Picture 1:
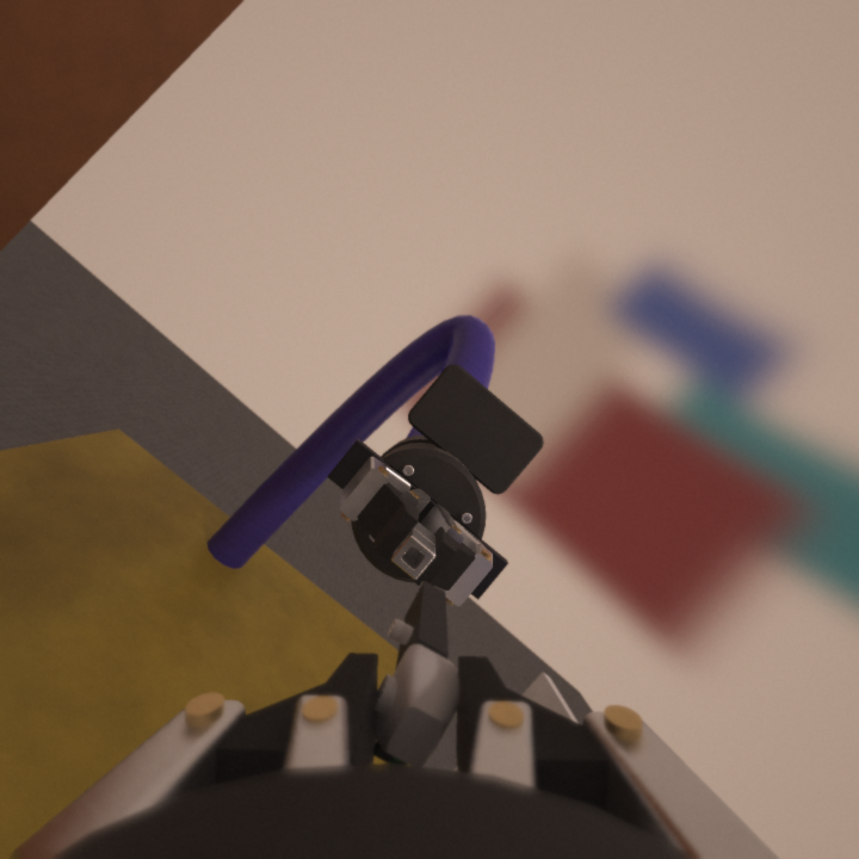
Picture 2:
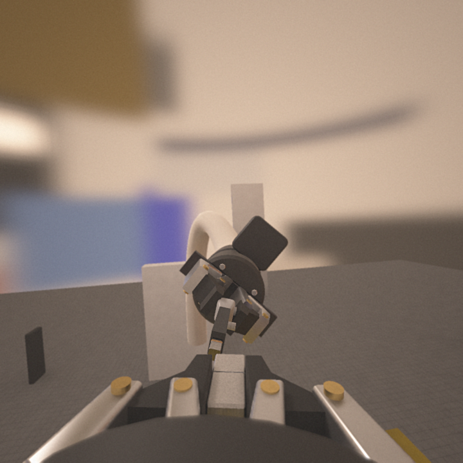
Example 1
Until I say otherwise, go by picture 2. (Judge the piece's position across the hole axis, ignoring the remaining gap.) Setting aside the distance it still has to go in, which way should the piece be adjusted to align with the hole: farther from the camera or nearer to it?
Nearer
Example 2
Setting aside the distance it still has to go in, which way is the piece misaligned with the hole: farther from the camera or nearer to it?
Farther
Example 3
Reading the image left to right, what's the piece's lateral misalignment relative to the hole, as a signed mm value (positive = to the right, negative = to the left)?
-7 mm
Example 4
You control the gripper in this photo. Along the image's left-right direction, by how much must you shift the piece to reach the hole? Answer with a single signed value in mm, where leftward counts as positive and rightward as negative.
-7 mm
